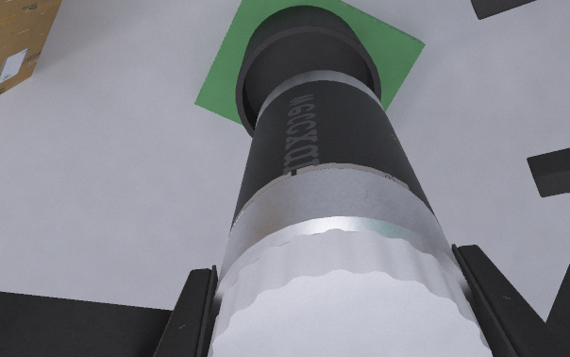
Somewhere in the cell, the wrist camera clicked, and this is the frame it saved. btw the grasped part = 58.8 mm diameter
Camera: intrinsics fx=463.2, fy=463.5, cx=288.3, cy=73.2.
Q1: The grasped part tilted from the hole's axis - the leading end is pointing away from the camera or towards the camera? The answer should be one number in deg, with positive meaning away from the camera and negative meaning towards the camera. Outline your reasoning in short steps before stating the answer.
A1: Leading end at (321, 131)
50 mm back along its center line: (327, 189)
If it were straight, that would be at (333, 192)
The difference has a component of 4.0 px towards the camera
At about 2.51 px/mm, that's 4.0 / 2.51 = 1.6 mm
Its tail end leans asin(1.6 / 50) = 2° that way, so its leading end points away from the camera
Final answer: 2

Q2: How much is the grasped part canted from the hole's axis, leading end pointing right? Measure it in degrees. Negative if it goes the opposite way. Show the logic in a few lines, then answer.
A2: Leading end at (321, 131)
50 mm back along its center line: (327, 189)
If it were straight, that would be at (333, 192)
The difference has a component of 5.0 px left
At about 2.88 px/mm, that's 5.0 / 2.88 = 1.7 mm
Its tail end leans asin(1.7 / 50) = 2° that way, so its leading end points right
Final answer: 2

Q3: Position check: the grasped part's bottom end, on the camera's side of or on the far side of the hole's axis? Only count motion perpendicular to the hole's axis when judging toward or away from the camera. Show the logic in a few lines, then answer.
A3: Leading end at (321, 131), hole at (308, 97)
Gap along the axis ≈ 27.8 mm
Pushed straight in, it lands at (317, 108)
Its miss has a component of 12.5 px away from the camera
Scale that way ≈ 1.84 px/mm
Offset = 12.5 / 1.84 = 6.8 mm
Final answer: far side

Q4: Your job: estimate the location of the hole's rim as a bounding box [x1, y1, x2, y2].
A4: [242, 32, 374, 156]

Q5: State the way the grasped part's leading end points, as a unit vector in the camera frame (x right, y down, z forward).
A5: [0.03, -0.28, 0.96]

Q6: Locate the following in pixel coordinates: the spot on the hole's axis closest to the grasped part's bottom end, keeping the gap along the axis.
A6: (311, 119)

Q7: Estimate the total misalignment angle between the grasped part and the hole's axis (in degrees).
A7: 3
